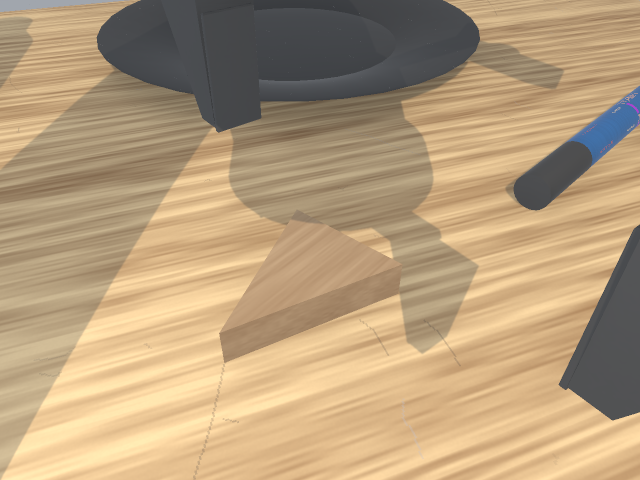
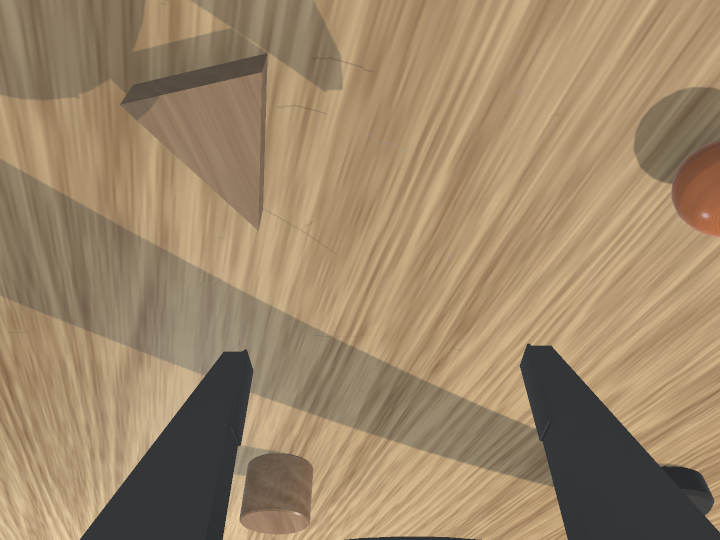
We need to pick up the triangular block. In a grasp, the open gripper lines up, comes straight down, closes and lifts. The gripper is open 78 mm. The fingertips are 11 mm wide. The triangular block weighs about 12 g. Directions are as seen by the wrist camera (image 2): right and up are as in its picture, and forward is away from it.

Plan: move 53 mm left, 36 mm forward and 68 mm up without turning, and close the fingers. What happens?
It's held firmly, and lifts cleanly.

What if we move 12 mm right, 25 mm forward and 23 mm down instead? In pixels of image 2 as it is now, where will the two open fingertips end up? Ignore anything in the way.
(302, 413) and (535, 409)

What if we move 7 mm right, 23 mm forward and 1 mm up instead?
(287, 346) and (523, 341)
